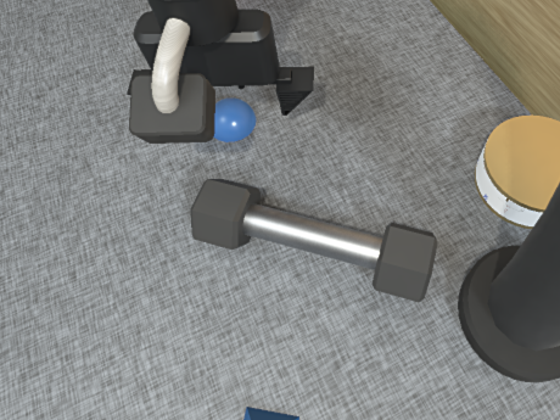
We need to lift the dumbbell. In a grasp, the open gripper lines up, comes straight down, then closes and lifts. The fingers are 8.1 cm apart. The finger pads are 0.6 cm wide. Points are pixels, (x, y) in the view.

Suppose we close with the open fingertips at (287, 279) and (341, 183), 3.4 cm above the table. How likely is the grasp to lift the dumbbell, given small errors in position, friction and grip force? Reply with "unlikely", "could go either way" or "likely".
unlikely
